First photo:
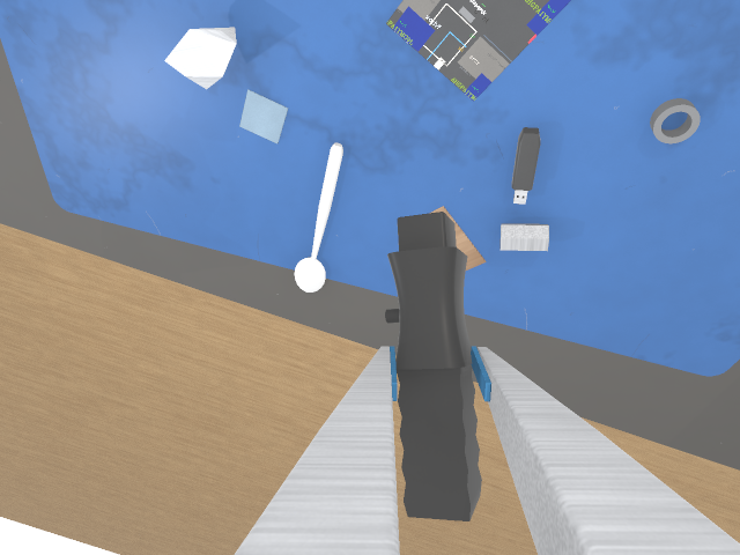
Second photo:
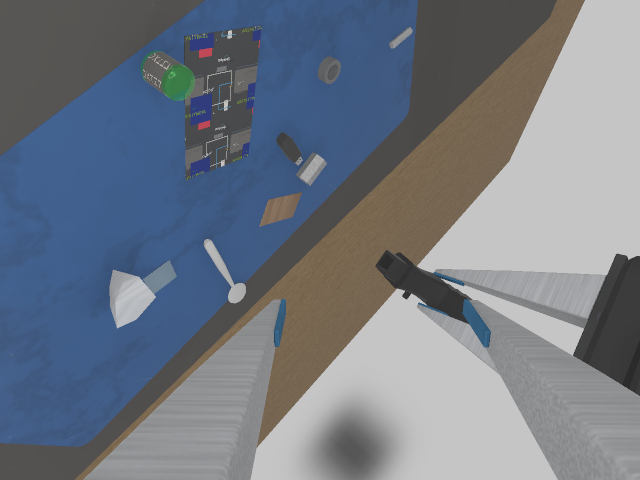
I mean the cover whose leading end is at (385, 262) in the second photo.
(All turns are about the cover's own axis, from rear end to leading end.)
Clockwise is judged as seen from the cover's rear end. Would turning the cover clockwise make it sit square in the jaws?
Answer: yes
